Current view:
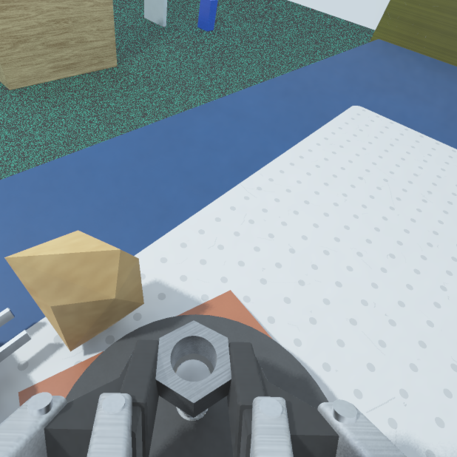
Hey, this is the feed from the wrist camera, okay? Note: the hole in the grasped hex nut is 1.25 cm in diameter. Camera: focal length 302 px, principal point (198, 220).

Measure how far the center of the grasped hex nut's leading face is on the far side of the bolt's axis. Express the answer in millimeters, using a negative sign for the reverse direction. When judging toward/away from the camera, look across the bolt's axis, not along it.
-3
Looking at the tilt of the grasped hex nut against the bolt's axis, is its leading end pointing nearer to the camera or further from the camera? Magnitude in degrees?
Further, 2 deg
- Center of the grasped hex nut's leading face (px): (193, 374)
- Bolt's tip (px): (192, 376)
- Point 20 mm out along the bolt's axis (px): (193, 341)
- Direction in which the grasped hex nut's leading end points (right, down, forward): [-0.01, 0.77, 0.63]
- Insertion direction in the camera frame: [-0.02, 0.80, 0.60]
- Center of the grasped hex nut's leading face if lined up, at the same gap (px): (192, 364)
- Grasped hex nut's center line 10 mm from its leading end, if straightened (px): (193, 356)
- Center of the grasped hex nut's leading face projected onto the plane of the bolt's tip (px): (193, 387)
